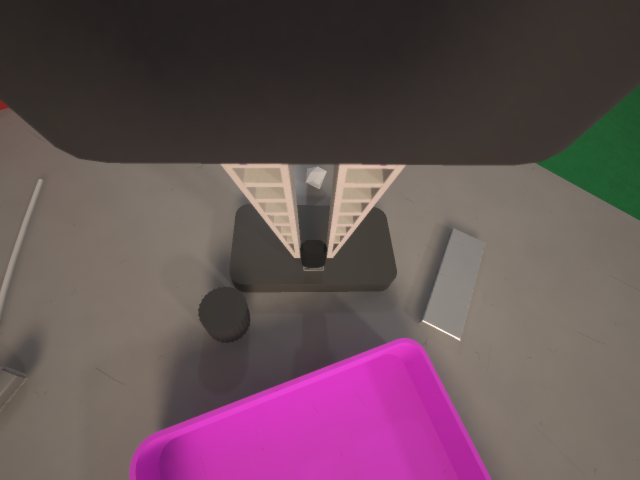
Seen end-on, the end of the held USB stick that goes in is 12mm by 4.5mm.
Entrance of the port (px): [313, 266]
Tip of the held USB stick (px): [313, 265]
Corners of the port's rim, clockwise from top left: [304, 263], [322, 263], [322, 269], [304, 269]
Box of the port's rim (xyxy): [304, 263, 322, 269]
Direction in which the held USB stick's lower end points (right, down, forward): [-0.02, 0.35, 0.94]
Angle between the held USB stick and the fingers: 2°
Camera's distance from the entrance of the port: 21.9 cm
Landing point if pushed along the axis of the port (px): [313, 266]
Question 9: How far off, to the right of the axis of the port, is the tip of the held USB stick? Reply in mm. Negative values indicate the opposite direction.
-0.2
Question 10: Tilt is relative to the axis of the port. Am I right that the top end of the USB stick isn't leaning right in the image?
Yes
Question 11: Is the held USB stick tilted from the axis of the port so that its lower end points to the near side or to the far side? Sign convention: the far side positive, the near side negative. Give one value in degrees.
+11
